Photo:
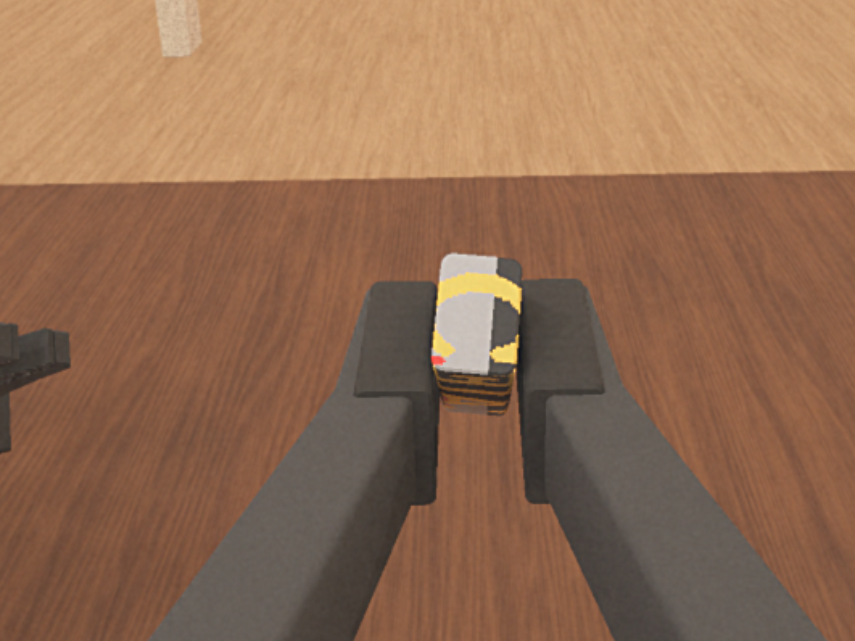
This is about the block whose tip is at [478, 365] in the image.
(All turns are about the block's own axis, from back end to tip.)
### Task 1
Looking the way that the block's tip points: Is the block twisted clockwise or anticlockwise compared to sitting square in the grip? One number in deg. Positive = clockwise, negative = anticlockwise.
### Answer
+5.9

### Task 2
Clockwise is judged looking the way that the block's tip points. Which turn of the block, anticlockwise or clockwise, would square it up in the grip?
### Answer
Anticlockwise

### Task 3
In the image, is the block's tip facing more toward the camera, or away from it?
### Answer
Away

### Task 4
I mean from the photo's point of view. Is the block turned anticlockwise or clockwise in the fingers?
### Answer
Clockwise
